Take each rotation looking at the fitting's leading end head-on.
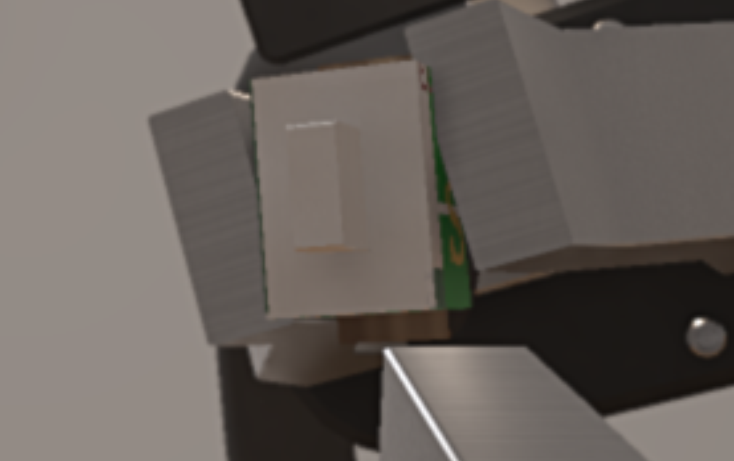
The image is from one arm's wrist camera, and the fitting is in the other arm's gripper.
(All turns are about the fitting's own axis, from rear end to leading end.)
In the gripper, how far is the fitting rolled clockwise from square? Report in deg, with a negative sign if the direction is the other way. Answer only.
11.8

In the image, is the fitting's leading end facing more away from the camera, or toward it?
Toward

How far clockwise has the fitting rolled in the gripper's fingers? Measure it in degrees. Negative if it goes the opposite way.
11.8
